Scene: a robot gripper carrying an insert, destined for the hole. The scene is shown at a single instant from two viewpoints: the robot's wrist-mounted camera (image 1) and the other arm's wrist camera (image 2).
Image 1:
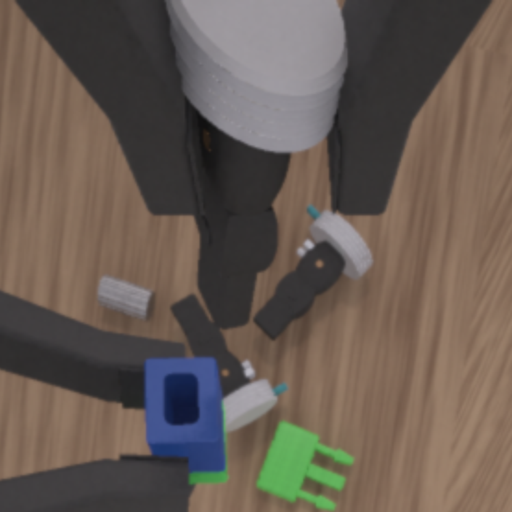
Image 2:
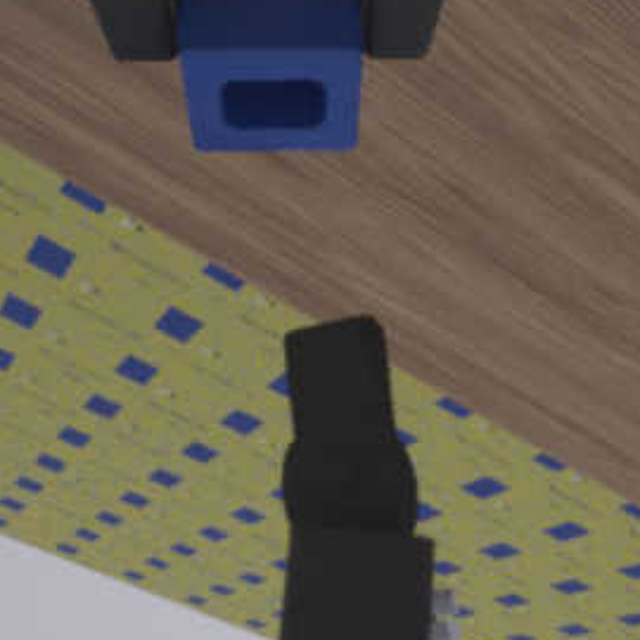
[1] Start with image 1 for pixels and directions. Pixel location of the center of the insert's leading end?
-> (222, 303)

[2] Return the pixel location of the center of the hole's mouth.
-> (181, 398)

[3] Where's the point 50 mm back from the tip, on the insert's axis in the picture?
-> (250, 80)

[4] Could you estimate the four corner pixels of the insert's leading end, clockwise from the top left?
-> (194, 281), (227, 275), (250, 324), (217, 331)

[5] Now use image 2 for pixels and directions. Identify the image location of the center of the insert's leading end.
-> (333, 331)

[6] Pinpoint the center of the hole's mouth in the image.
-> (273, 105)

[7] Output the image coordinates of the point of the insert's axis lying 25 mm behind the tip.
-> (353, 505)

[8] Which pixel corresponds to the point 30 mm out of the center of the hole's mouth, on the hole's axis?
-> (282, 303)

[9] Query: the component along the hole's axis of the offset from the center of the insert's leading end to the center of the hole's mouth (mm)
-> 26 mm

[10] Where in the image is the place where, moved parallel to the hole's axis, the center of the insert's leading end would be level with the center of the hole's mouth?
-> (324, 173)

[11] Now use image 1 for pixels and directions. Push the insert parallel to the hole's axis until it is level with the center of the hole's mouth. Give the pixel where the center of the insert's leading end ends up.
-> (233, 372)

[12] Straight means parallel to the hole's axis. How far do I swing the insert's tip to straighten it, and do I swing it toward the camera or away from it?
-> 2°, away from the camera

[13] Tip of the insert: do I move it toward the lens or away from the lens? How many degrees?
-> Away from the lens, 2°

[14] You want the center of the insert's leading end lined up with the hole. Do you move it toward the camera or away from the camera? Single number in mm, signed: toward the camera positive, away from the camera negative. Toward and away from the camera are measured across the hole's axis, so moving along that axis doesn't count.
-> 5

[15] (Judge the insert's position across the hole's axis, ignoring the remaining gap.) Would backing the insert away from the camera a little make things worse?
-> Yes

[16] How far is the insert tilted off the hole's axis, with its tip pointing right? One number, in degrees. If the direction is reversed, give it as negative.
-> -11

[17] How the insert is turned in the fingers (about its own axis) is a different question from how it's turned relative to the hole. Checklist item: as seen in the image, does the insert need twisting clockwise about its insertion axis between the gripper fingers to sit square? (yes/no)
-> Yes

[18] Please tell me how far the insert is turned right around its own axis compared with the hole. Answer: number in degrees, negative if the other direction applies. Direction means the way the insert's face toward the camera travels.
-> 20

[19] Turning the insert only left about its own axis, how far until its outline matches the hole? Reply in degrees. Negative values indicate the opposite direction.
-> 20

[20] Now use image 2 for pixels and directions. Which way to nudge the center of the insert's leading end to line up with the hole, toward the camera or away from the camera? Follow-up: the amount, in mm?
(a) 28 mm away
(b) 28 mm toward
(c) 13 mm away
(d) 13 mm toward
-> d
